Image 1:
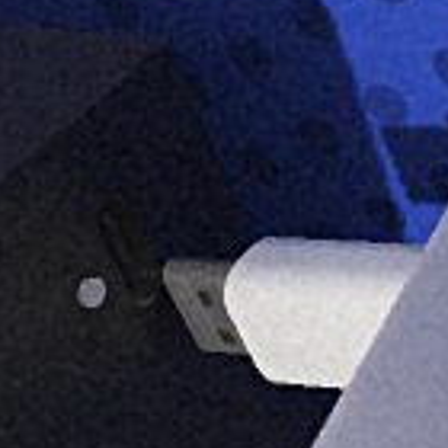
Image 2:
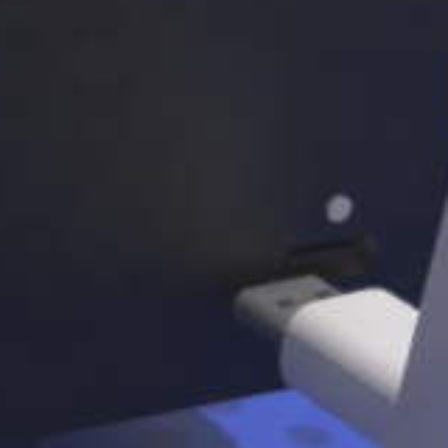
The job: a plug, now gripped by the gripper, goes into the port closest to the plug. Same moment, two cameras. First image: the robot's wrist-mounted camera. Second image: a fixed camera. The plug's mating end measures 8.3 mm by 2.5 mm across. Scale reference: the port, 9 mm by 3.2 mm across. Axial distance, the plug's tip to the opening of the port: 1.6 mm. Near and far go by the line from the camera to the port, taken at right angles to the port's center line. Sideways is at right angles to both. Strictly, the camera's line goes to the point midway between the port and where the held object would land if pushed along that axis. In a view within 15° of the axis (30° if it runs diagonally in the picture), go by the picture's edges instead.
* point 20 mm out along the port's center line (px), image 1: (377, 284)
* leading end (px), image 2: (274, 296)
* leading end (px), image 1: (190, 304)
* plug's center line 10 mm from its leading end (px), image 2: (359, 352)
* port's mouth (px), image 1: (130, 251)
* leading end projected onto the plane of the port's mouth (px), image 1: (172, 301)
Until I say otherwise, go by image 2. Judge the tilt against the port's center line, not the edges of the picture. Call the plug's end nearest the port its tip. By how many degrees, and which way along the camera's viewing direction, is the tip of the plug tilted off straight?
4° toward the camera
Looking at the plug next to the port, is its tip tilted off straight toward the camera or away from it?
Its tip is tilted off toward the camera.
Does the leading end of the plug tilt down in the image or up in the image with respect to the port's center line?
down
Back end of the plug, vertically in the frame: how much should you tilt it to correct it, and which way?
3°, down
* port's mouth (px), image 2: (328, 260)
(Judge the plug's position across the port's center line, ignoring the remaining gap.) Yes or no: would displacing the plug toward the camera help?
No
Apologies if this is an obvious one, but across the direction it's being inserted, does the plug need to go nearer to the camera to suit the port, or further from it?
further
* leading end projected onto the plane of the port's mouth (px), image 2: (262, 287)
